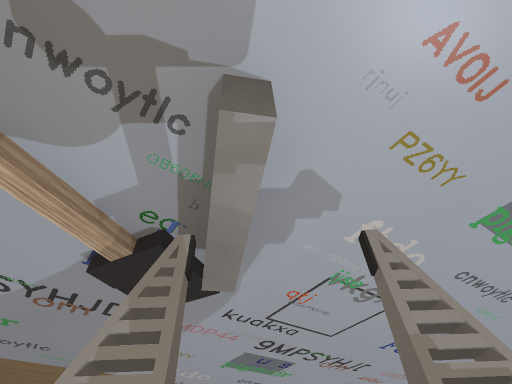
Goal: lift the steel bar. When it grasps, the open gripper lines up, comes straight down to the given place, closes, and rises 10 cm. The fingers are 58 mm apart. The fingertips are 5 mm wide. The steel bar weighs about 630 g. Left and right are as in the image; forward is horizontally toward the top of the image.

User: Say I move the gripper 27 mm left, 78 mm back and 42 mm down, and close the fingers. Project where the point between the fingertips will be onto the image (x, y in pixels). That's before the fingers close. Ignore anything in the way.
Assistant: (223, 261)

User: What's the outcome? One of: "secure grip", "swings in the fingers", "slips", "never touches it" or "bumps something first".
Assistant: swings in the fingers

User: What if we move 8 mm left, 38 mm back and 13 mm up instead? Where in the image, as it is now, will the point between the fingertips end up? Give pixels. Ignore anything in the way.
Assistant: (255, 319)

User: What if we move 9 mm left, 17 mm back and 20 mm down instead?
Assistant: (250, 225)
